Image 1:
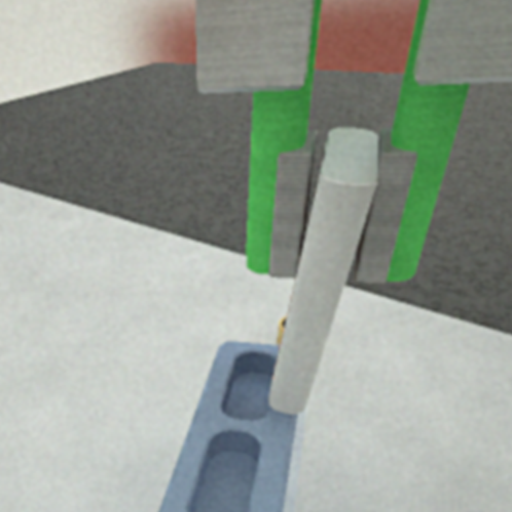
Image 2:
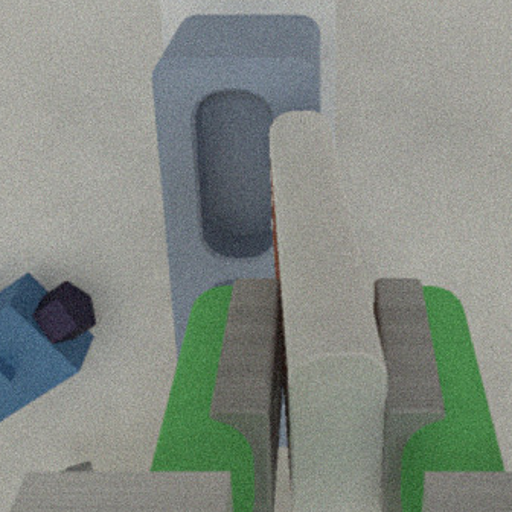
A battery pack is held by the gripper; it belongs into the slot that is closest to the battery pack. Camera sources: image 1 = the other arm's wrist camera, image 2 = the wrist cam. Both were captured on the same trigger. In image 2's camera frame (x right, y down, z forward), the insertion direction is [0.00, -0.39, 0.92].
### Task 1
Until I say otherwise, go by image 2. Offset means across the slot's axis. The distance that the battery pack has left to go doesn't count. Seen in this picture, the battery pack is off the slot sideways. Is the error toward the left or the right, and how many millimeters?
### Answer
Toward the right, 14 mm
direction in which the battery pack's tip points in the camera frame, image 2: [-0.10, -0.44, 0.89]
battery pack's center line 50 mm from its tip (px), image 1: [326, 246]
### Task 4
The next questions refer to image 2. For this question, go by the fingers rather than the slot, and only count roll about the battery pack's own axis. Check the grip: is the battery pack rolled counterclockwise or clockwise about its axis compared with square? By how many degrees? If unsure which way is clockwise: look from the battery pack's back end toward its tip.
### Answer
0°
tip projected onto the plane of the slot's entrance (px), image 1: [290, 386]
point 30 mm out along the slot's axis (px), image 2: [220, 250]
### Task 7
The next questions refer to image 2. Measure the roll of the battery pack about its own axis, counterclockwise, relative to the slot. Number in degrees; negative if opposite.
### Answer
0
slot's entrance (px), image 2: [236, 179]
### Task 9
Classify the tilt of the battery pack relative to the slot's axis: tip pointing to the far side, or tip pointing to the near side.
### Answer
near side
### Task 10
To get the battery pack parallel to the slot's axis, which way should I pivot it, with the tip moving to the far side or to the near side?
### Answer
far side
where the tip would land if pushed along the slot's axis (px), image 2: [301, 180]
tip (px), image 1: [291, 377]
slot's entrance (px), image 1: [251, 381]
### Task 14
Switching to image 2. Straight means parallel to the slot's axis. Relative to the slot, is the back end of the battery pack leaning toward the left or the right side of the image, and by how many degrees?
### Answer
Toward the right side, 6 degrees
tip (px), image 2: [300, 187]
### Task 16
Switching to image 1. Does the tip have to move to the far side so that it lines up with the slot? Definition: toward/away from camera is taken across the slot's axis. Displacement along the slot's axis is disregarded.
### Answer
yes
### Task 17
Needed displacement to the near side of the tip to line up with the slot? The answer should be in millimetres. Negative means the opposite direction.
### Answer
-1
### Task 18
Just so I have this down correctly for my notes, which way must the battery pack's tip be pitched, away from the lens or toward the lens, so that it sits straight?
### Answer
Toward
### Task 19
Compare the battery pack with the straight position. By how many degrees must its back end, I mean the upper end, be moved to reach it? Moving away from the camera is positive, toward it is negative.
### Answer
+4°
